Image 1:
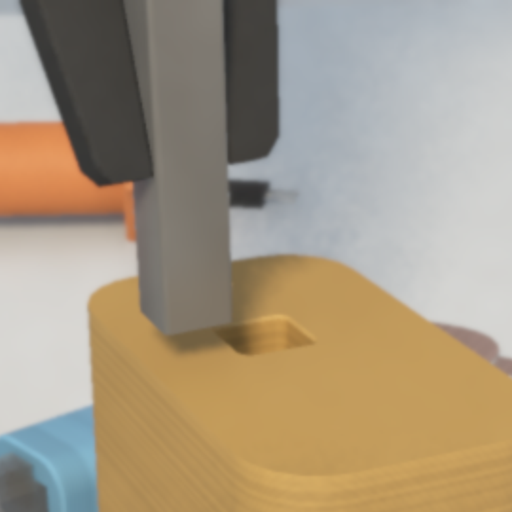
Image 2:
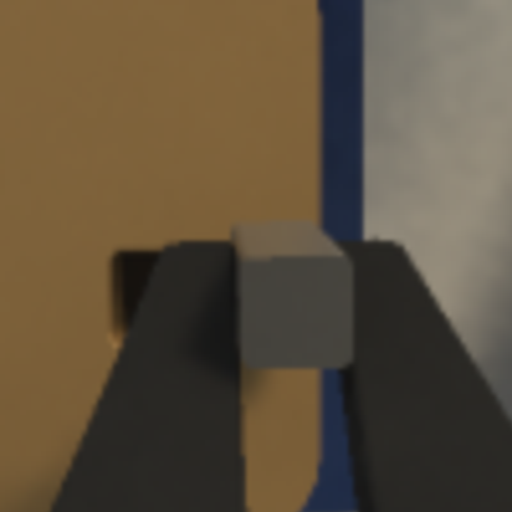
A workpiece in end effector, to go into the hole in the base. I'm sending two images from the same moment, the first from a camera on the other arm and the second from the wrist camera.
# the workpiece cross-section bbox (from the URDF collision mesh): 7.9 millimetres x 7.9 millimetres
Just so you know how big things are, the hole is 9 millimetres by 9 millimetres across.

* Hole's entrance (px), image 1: [264, 334]
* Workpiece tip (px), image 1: [186, 315]
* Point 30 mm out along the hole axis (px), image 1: [264, 60]
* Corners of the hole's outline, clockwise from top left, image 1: [211, 327], [283, 314], [318, 342], [244, 355]
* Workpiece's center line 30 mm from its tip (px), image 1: [172, 27]
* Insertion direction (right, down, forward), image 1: [0.01, 0.87, 0.50]
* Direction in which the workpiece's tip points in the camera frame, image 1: [0.03, 0.85, 0.52]
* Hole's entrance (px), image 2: [158, 298]
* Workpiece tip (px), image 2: [274, 264]
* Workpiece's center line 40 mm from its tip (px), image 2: [295, 309]
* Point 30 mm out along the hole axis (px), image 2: [141, 341]
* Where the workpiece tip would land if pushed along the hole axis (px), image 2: [273, 259]
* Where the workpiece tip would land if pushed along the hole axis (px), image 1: [187, 362]

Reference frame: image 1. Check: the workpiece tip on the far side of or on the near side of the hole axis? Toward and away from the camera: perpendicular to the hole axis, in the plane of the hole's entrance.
Near side

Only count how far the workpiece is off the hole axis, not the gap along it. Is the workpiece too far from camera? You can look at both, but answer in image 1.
No
